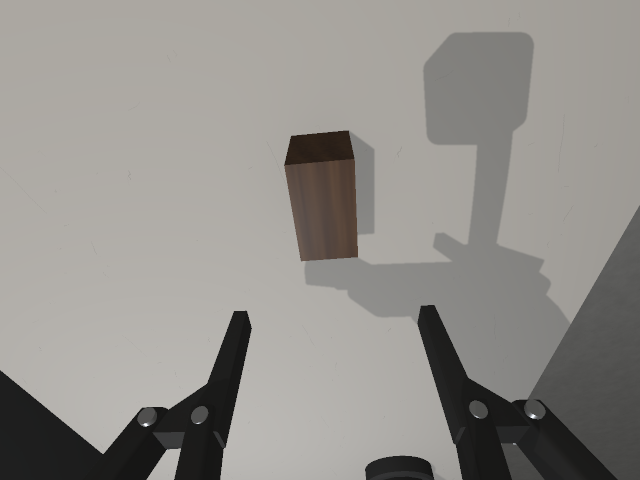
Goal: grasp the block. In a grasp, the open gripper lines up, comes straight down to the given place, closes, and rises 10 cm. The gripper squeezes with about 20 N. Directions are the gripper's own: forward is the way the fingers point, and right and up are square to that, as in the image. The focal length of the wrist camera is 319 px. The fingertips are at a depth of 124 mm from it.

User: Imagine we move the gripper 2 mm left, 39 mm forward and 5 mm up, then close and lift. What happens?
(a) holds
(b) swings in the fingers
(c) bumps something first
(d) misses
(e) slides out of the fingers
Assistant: d

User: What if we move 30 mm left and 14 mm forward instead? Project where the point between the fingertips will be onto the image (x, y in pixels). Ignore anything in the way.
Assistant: (262, 294)

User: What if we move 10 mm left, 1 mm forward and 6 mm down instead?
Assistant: (309, 325)

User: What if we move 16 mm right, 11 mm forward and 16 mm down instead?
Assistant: (368, 320)

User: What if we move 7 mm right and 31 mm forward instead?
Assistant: (347, 264)
